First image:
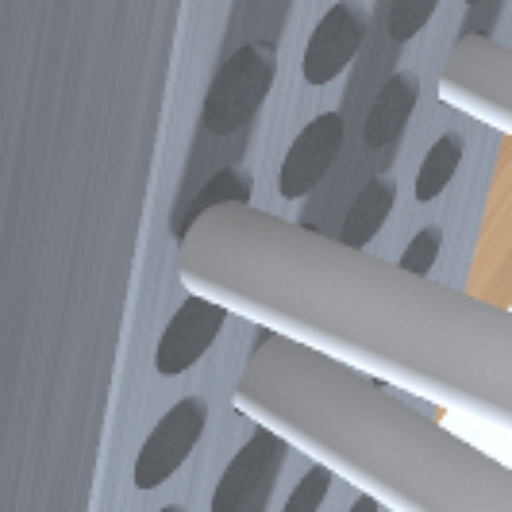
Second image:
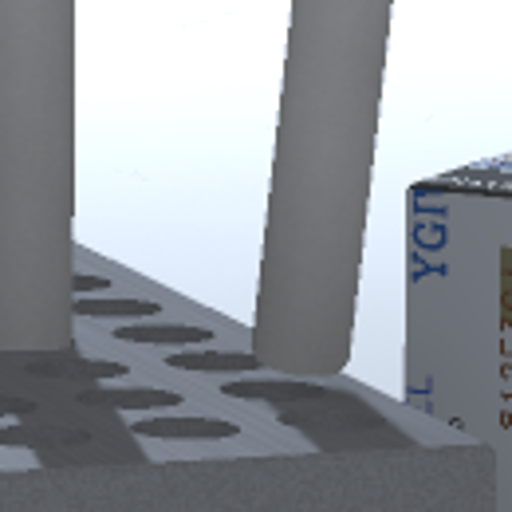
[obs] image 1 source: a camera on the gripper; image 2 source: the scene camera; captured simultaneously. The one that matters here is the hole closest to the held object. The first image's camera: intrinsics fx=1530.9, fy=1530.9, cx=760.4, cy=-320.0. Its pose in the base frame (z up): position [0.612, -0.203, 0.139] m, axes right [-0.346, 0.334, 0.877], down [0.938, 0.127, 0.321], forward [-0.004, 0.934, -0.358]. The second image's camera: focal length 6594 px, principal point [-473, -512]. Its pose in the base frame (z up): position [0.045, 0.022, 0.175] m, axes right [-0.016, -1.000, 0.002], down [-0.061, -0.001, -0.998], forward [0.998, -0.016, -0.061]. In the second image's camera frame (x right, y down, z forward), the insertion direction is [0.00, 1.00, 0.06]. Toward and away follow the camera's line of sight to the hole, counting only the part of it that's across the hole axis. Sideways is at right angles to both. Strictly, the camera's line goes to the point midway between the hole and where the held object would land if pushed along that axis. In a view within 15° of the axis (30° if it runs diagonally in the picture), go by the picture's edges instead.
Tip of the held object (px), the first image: [210, 244]
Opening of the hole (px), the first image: [217, 210]
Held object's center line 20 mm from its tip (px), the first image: [358, 307]
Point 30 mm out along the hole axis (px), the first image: [440, 343]
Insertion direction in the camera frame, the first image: [-0.88, -0.32, 0.36]
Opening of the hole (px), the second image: [273, 390]
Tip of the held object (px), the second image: [299, 360]
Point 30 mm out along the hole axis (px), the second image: [276, 87]
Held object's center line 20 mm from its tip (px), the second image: [322, 168]
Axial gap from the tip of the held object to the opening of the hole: 2.5 mm
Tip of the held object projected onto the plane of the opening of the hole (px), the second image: [299, 386]
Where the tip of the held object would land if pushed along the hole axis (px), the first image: [192, 233]
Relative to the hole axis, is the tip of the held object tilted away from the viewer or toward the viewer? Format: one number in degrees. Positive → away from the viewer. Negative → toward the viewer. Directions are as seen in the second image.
+8
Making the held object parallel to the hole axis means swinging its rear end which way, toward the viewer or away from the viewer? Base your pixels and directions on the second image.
Away
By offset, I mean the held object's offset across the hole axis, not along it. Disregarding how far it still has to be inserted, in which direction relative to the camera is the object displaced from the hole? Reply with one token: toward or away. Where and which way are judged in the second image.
away
